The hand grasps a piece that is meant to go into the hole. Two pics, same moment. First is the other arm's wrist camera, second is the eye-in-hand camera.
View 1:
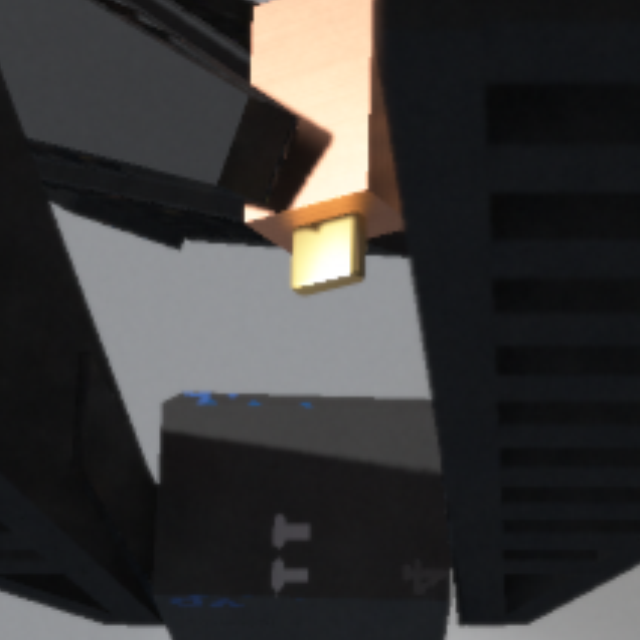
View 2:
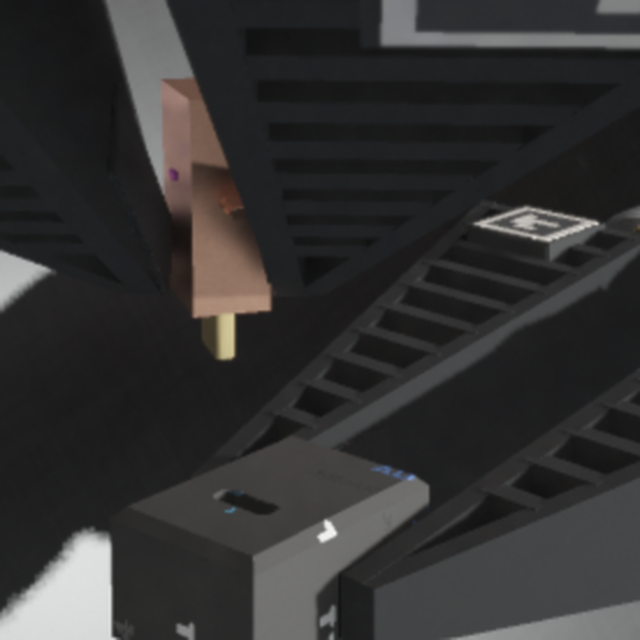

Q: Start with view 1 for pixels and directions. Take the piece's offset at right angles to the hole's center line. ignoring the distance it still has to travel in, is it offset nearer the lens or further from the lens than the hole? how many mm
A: further from the lens, 4.7 mm
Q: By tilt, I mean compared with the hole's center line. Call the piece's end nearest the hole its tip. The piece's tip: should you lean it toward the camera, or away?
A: away
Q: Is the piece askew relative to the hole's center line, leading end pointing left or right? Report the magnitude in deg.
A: 0 deg
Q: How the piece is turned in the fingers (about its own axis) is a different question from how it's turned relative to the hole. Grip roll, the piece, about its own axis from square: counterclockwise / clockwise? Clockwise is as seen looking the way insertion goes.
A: counterclockwise
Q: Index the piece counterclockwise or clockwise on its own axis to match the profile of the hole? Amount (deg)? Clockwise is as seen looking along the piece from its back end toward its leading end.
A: counterclockwise, 33 deg
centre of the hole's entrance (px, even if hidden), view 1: [320, 474]
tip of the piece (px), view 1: [327, 284]
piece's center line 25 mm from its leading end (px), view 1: [335, 37]
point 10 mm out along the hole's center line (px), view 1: [323, 362]
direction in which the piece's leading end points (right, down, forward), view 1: [0.00, 0.96, -0.27]
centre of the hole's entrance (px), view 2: [245, 501]
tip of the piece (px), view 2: [217, 348]
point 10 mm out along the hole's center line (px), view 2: [246, 418]
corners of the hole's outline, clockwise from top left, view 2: [210, 496], [228, 488], [282, 507], [264, 516]
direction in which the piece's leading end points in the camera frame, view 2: [-0.01, 0.96, 0.28]
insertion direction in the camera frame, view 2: [-0.03, 0.96, 0.26]
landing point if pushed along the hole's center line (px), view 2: [217, 515]
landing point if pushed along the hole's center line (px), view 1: [321, 491]
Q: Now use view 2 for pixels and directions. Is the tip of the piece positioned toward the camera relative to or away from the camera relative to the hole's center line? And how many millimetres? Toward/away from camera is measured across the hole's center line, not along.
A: toward, 3.5 mm
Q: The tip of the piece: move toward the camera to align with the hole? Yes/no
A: no
